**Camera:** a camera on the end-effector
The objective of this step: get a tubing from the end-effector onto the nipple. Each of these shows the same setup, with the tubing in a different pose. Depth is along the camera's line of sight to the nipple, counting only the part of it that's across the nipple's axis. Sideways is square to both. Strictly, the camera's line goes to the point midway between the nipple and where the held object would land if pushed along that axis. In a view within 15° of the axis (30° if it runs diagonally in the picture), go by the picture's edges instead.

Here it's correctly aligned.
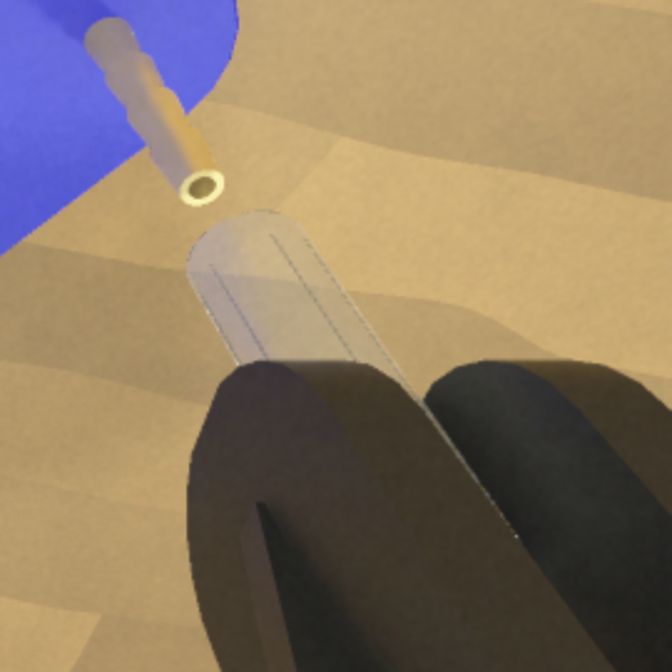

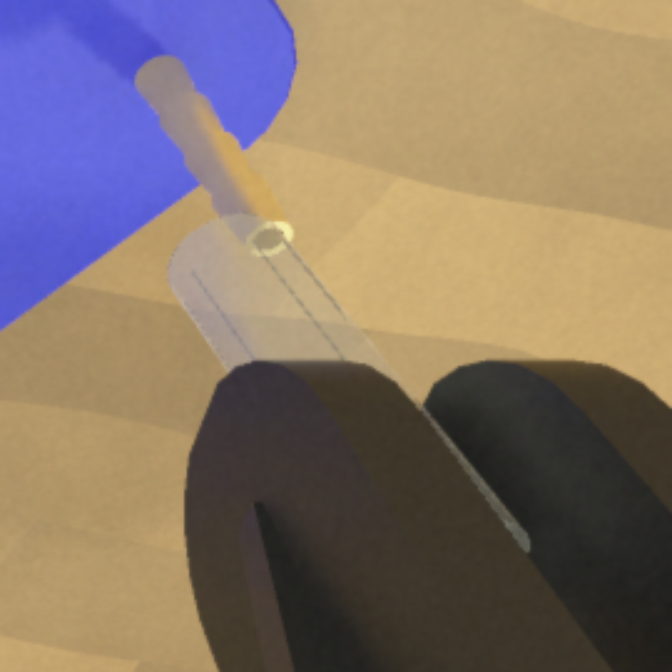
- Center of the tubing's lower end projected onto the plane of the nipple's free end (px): (213, 242)

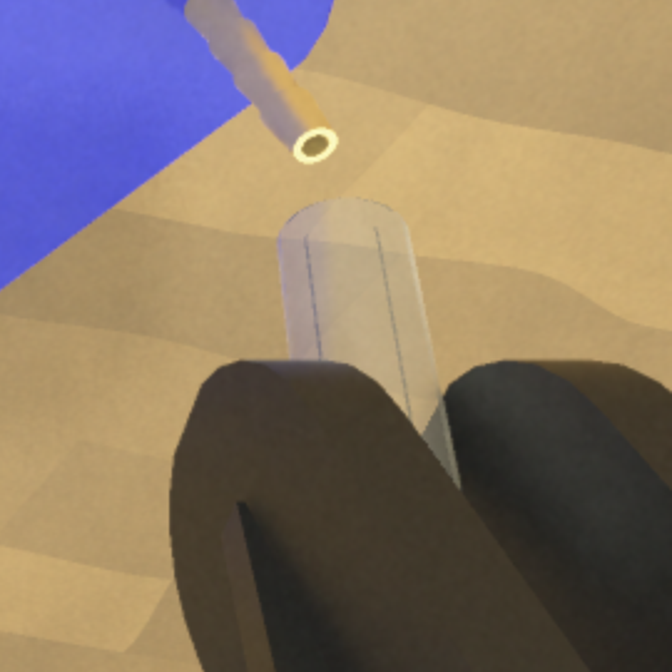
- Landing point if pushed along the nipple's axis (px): (261, 129)

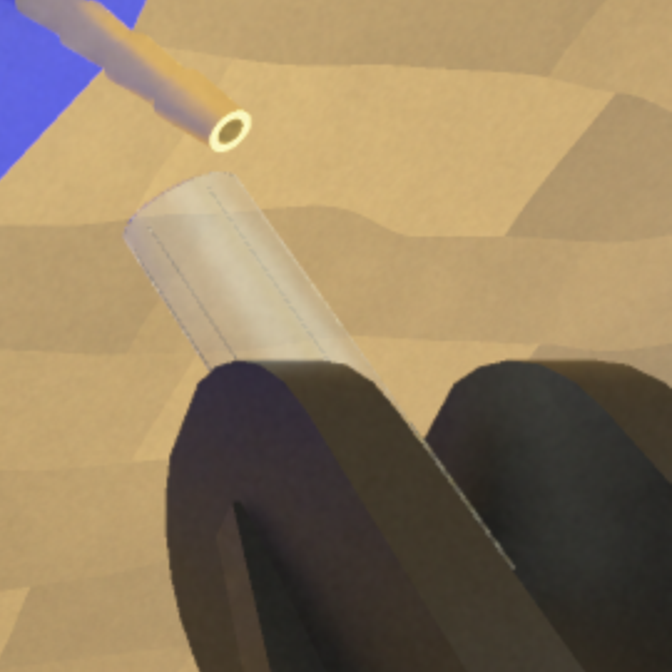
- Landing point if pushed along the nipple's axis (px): (144, 178)

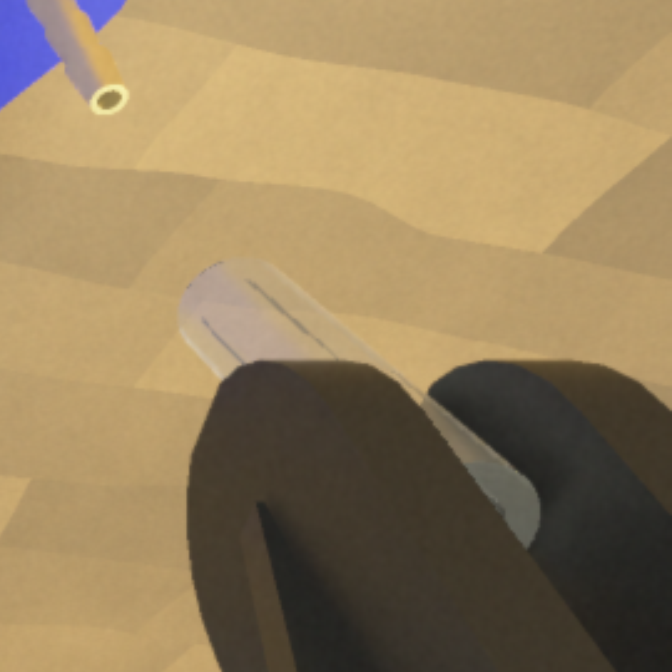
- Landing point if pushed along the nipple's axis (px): (109, 98)

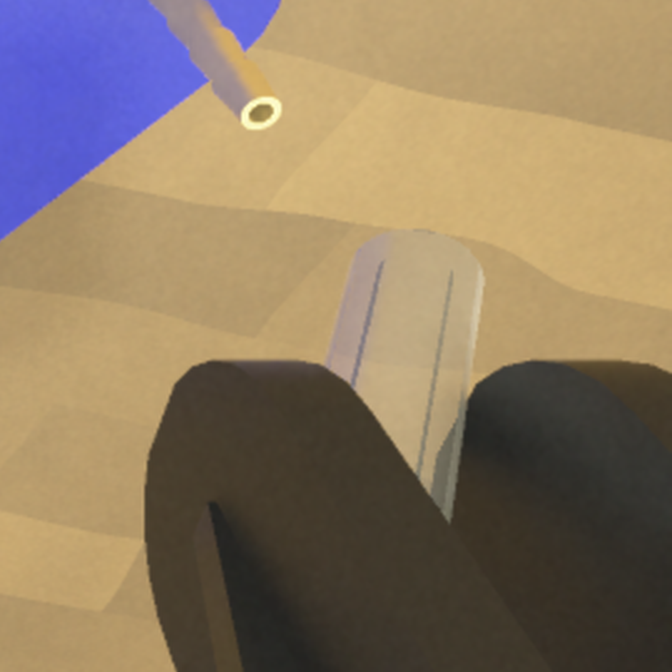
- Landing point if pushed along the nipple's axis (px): (271, 90)

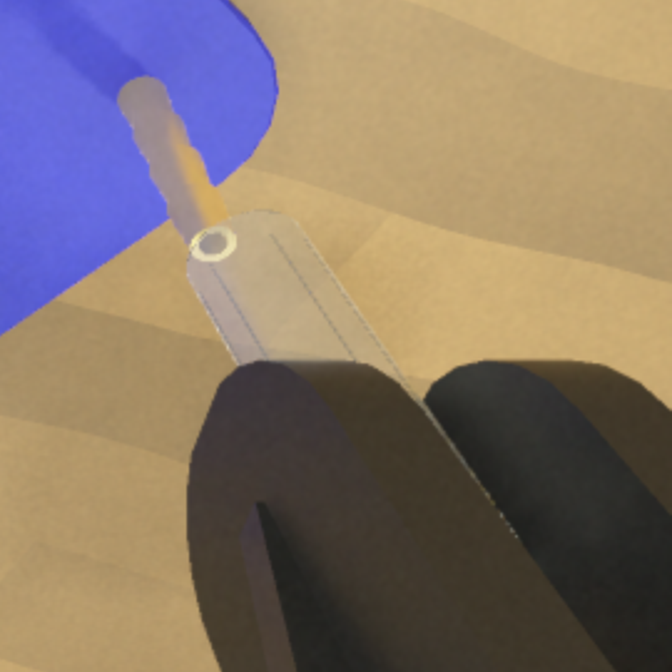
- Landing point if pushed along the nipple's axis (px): (222, 213)

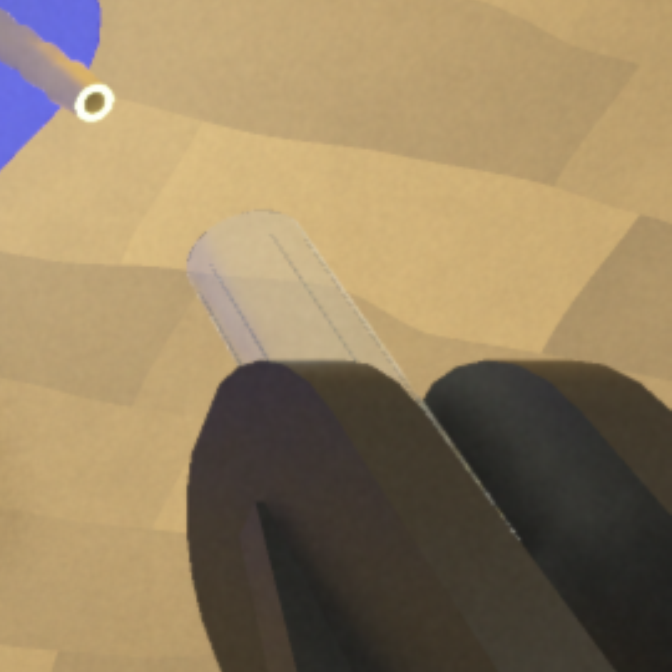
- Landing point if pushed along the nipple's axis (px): (90, 133)
